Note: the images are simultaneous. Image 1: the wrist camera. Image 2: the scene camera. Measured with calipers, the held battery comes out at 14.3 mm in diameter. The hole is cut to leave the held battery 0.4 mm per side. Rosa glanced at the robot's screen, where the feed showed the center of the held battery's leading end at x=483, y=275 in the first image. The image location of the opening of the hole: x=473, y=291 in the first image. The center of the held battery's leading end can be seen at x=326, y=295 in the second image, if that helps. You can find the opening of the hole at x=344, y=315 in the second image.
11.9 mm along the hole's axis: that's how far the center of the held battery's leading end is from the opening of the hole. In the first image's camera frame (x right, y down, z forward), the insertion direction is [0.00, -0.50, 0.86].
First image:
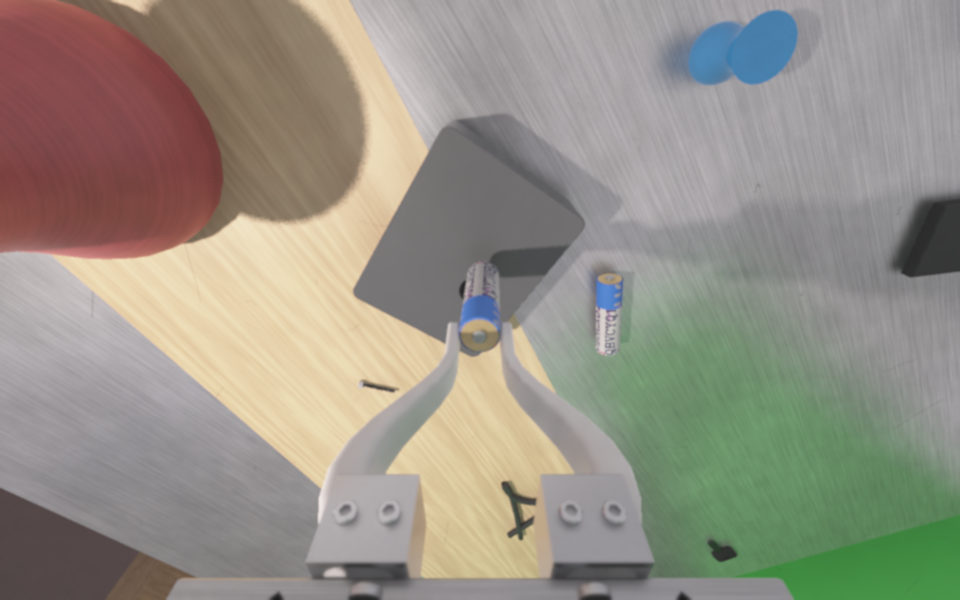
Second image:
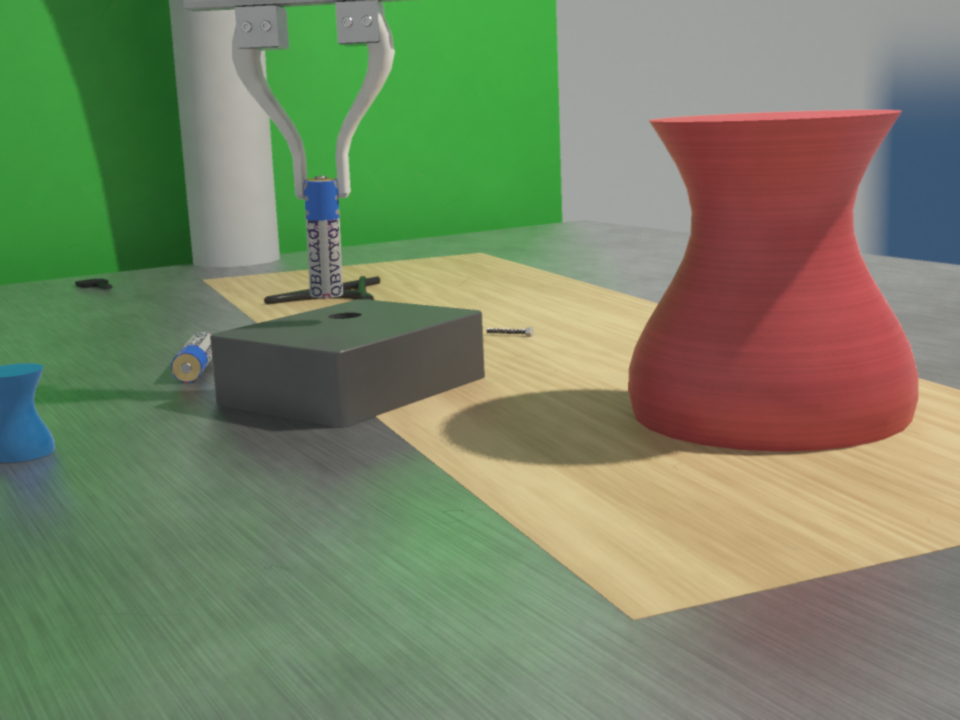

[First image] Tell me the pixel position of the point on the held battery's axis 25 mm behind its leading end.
x=481, y=301
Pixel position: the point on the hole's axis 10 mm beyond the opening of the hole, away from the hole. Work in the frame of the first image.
x=473, y=301
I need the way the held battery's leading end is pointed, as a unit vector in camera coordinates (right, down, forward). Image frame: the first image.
[0.03, -0.46, 0.89]
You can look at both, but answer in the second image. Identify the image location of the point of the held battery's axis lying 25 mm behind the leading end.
x=323, y=238
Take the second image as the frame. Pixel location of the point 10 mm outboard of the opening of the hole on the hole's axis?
x=343, y=293
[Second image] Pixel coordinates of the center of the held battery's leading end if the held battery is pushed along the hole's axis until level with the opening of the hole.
x=328, y=322
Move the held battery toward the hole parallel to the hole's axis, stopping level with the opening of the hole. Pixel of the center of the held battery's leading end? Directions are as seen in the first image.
x=482, y=264
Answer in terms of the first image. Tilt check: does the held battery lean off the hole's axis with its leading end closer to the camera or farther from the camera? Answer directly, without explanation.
Farther
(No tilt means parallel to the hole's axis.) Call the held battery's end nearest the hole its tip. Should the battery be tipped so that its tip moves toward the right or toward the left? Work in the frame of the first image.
Its tip should move toward the left.
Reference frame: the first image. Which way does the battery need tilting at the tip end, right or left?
Left
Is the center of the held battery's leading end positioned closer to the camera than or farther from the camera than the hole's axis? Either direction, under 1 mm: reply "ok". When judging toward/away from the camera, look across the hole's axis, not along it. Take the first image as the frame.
Closer
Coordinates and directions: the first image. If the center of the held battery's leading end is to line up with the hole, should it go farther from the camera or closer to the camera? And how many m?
0.0147 m farther
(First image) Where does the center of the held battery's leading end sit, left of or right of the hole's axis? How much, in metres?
0.0043 m right
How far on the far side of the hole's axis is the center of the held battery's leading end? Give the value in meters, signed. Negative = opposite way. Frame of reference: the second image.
-0.0135
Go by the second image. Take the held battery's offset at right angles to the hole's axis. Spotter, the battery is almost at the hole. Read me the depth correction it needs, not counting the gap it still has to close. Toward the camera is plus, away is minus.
-13.5 mm
